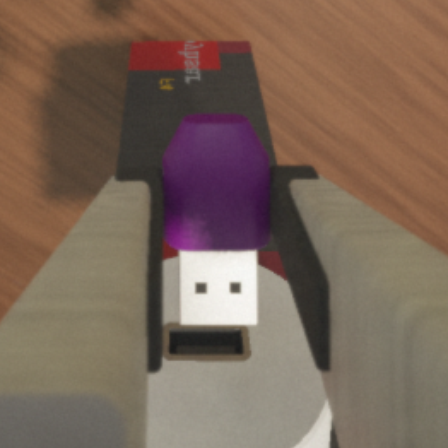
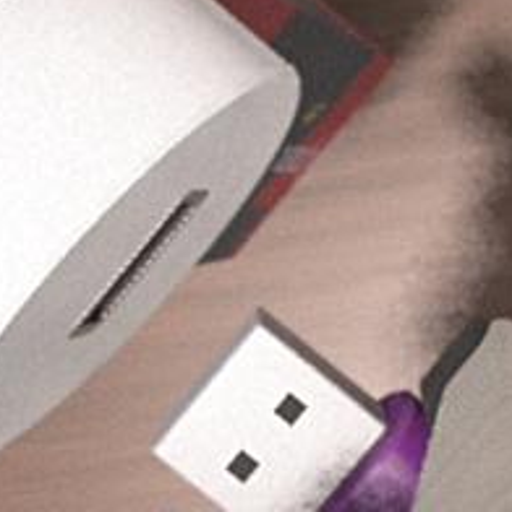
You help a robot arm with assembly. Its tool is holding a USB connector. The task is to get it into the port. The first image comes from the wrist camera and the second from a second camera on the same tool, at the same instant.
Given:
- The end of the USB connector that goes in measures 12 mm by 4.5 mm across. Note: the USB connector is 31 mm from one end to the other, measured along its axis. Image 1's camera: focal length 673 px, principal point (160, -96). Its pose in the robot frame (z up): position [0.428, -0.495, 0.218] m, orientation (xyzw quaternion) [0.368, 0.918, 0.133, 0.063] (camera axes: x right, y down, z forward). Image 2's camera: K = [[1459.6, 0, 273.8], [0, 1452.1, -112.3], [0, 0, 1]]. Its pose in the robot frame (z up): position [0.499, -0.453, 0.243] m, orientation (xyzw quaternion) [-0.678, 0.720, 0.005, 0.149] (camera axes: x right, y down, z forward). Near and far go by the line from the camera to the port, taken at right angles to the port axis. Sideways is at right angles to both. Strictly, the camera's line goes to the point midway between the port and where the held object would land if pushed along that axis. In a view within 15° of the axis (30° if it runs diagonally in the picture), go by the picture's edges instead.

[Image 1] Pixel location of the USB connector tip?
(217, 317)
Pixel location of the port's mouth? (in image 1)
(205, 341)
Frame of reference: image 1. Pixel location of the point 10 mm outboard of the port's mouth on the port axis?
(206, 294)
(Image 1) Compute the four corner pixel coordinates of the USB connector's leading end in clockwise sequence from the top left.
(178, 309), (254, 309), (258, 325), (179, 326)
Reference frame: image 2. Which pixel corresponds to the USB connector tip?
(205, 376)
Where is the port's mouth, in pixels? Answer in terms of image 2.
(140, 262)
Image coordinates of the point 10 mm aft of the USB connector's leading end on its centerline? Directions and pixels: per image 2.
(312, 462)
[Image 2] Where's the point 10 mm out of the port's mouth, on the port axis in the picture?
(235, 353)
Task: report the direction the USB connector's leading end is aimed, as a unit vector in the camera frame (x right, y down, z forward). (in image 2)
[-0.77, -0.64, -0.03]
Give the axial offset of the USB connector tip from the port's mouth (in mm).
10 mm
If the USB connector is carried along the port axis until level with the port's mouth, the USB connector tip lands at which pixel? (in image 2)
(108, 282)
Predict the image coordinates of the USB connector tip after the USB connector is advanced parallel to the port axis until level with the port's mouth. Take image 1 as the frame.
(217, 365)
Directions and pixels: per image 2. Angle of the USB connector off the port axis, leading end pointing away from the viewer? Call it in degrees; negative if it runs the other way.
-18
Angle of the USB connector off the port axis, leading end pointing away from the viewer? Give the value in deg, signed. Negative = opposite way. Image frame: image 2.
-18
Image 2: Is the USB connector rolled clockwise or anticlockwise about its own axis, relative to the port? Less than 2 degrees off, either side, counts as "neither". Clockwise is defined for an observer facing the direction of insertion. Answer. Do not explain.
neither
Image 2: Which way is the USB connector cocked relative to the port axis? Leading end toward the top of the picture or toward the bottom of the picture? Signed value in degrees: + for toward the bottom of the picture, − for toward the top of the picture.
+5
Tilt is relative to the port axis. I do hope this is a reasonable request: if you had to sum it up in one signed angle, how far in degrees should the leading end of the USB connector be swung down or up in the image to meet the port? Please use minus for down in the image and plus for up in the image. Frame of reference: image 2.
+5°
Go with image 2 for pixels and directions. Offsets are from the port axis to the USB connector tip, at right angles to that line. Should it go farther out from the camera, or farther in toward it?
Farther out from the camera, 4 mm.
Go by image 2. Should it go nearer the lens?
No
